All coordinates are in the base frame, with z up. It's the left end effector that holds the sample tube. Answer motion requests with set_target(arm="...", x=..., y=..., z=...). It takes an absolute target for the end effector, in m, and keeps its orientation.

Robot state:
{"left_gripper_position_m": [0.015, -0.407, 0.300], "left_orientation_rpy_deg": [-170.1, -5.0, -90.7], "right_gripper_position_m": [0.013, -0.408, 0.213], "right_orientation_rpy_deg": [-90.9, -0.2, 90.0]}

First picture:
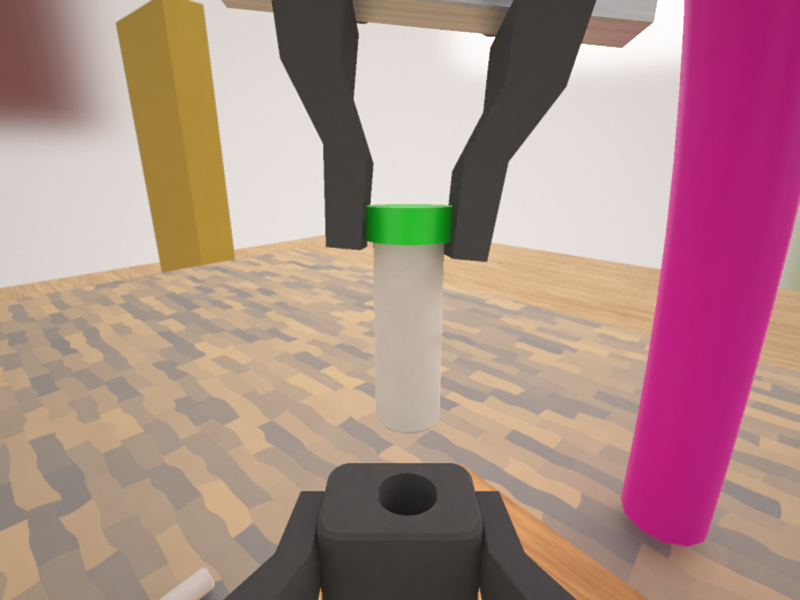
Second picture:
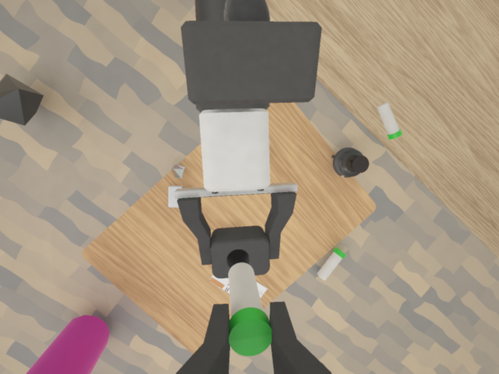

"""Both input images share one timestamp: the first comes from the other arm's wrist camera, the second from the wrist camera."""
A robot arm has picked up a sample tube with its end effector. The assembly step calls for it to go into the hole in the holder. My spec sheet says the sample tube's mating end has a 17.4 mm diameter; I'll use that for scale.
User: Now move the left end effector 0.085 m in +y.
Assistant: set_target(arm="left", x=0.015, y=-0.322, z=0.300)
